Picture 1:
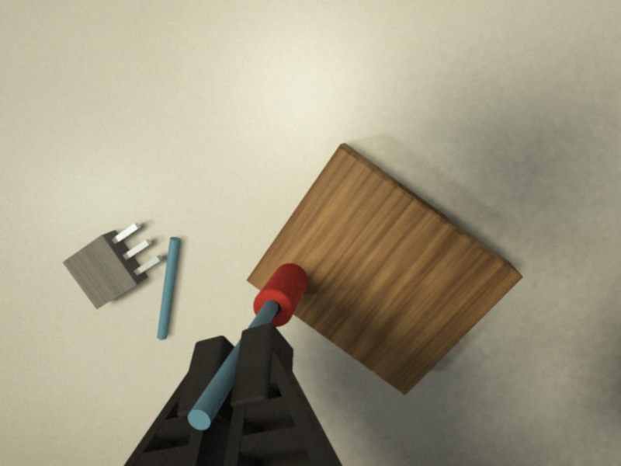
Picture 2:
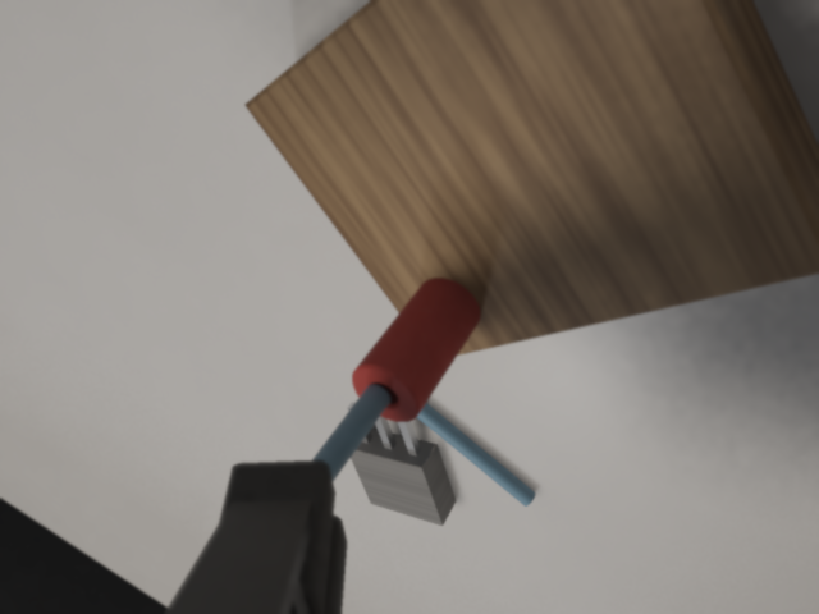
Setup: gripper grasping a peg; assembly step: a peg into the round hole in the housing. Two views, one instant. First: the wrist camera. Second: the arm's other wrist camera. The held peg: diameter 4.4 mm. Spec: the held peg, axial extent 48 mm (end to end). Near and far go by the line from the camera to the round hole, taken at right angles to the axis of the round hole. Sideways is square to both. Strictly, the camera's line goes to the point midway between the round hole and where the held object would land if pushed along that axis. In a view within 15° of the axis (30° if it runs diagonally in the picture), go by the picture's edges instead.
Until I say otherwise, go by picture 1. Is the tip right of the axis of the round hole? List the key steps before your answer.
Tip at (271, 306), round hole at (272, 308)
Gap along the axis ≈ 0.2 mm
Pushed straight in, it lands at (271, 306)
Its miss has a component of 2.4 px left
Scale that way ≈ 3.29 px/mm
Offset = 2.4 / 3.29 = 0.7 mm
Answer: no
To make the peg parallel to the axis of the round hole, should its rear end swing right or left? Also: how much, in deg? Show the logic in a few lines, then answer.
Tip at (271, 306)
30 mm back along its center line: (235, 363)
If it were straight, that would be at (234, 363)
The difference has a component of 0.3 px right
At about 4.34 px/mm, that's 0.3 / 4.34 = 0.1 mm
Its rear end leans asin(0.1 / 30) = 0° that way
Answer: 0°
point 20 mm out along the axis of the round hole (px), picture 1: (250, 343)
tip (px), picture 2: (378, 394)
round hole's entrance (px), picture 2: (383, 395)
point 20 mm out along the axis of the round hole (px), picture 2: (314, 492)
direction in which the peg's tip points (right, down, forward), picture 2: [0.47, -0.60, 0.64]
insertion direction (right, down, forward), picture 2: [0.47, -0.60, 0.64]
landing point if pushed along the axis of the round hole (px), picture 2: (378, 394)
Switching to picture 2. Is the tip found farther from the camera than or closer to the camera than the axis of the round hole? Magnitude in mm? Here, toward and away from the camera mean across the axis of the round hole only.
0.4 mm farther
